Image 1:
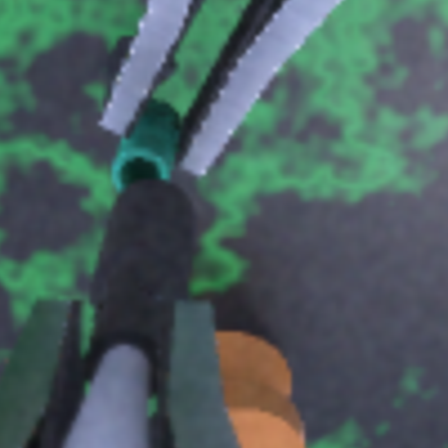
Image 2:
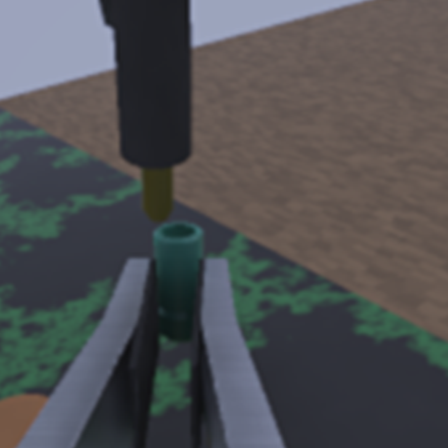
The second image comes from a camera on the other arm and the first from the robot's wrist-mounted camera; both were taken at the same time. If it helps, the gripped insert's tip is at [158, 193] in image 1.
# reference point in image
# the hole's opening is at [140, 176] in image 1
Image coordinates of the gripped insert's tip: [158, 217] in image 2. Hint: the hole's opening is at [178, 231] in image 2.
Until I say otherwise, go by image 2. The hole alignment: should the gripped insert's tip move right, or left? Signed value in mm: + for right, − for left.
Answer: 3.8
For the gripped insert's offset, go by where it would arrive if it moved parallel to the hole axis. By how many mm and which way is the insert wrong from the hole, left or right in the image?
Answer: 3.8 mm left
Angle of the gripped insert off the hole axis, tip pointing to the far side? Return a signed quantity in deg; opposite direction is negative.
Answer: 10
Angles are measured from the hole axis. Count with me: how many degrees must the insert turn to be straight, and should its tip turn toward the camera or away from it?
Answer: 10 degrees, toward the camera.
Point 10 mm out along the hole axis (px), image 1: [132, 202]
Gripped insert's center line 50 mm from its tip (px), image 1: [138, 298]
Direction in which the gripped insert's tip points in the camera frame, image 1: [0.01, -0.31, 0.95]
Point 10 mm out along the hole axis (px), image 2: [176, 184]
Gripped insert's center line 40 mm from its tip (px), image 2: [152, 24]
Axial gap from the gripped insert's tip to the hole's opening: 3.2 mm
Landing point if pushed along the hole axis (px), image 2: [159, 231]
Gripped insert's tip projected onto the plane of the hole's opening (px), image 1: [160, 185]
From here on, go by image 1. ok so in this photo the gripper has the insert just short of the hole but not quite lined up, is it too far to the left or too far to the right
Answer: too far to the right
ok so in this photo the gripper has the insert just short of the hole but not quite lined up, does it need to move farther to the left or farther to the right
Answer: farther to the left
